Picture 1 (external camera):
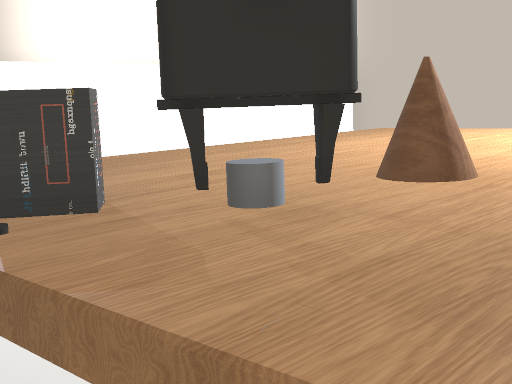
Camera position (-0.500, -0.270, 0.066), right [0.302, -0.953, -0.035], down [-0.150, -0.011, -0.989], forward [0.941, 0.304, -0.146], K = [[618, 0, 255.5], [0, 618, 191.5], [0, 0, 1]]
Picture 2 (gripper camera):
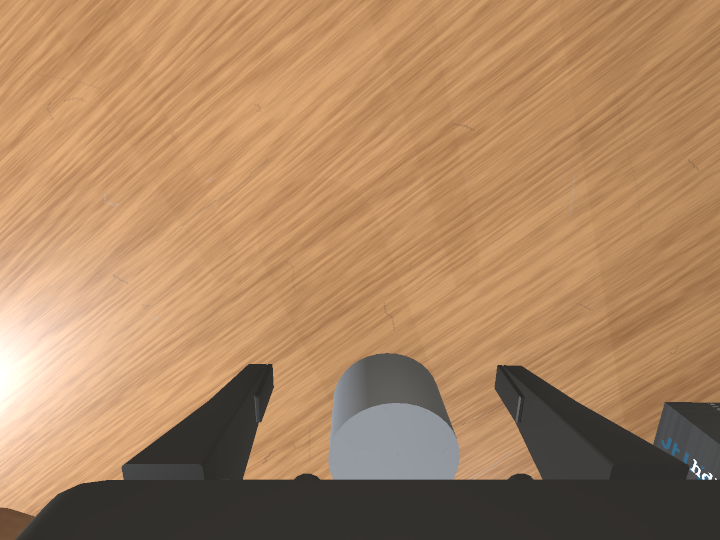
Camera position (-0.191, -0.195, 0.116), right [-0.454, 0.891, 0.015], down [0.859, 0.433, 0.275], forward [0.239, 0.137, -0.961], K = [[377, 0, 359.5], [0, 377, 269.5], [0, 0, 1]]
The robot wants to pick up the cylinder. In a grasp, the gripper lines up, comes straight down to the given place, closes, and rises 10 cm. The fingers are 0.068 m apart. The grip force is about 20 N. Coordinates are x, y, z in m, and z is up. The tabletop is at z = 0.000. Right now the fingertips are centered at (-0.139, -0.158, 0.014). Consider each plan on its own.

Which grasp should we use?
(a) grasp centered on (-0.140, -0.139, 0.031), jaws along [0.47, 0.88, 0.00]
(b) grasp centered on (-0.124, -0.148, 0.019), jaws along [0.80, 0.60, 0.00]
(b)

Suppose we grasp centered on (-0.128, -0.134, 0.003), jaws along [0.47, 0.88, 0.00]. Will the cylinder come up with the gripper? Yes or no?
Yes

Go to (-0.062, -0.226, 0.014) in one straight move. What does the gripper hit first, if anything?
The cylinder

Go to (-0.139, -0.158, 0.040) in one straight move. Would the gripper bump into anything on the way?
No.

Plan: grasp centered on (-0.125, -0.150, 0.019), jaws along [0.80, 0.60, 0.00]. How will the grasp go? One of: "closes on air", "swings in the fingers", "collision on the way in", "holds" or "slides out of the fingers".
holds

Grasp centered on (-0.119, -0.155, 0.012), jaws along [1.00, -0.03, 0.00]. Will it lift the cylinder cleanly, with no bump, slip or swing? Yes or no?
Yes

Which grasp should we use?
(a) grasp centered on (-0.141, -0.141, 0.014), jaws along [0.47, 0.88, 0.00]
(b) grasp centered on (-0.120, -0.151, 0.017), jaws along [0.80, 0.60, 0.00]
(b)

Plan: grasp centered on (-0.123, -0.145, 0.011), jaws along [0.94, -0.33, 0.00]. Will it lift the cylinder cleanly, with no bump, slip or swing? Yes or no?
Yes

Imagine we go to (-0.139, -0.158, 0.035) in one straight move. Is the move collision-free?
Yes.
